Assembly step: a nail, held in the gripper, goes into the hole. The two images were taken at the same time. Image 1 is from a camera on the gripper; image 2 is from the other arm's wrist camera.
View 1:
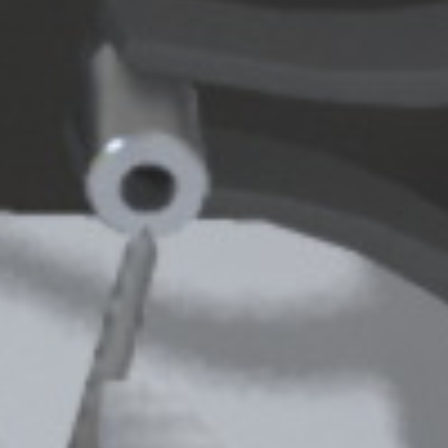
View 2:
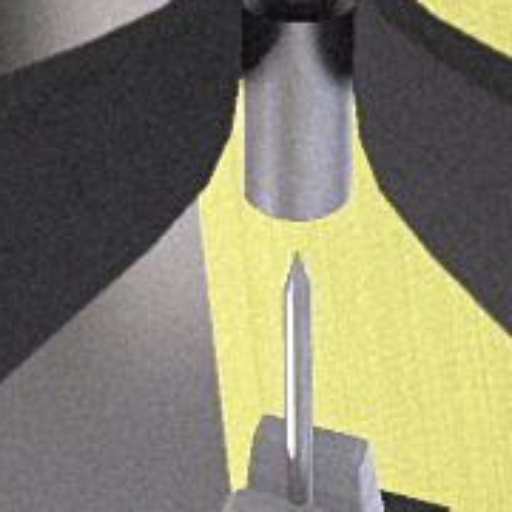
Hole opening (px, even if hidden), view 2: (296, 191)
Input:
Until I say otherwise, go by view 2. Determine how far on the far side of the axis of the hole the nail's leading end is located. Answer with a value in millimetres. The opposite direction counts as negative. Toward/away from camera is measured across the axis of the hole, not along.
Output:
0.3
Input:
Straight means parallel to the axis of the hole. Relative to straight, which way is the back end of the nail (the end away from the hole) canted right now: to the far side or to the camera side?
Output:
Far side
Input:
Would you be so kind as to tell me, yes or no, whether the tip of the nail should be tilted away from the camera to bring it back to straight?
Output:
Yes
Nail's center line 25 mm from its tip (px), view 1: (98, 412)
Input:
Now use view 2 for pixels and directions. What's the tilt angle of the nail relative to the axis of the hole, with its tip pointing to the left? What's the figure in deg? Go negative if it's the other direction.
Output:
1
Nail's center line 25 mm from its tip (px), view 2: (298, 452)
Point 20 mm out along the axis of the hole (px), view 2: (294, 389)
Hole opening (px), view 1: (147, 188)
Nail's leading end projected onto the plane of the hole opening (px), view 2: (297, 189)
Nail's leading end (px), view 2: (297, 252)
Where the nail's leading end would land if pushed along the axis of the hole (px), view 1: (143, 188)
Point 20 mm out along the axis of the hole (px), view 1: (162, 329)
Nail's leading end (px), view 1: (147, 228)
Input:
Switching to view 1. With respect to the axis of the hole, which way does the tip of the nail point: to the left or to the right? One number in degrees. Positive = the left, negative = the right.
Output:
-10
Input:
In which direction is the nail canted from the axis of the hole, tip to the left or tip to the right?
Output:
Right
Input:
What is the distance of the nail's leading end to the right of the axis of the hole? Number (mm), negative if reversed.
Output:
-0.3
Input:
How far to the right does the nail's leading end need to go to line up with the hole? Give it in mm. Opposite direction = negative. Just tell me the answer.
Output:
0.3
